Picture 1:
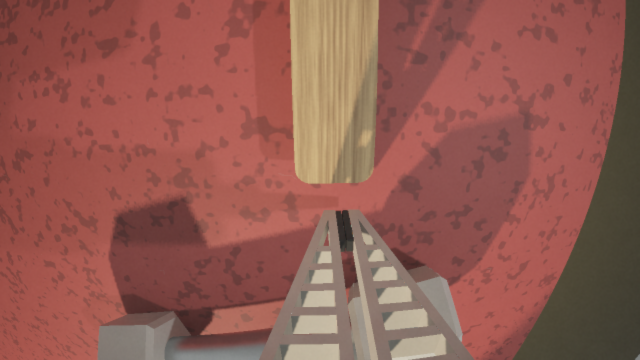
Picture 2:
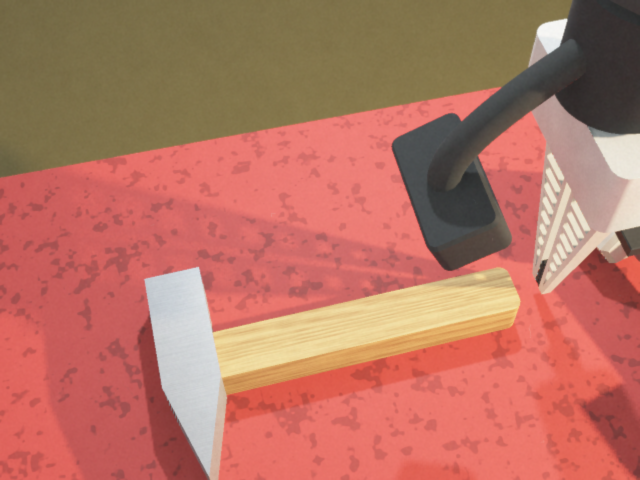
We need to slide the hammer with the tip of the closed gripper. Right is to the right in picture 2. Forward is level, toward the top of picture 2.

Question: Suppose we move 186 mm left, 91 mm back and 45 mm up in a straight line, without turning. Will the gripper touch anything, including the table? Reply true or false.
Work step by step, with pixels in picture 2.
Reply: Path of the gripper's tip: (541, 282) to (172, 411)
Height above the table: 11 mm to 56 mm
After 18 mm, a finger hits the hammer at (517, 295).
Answer: true
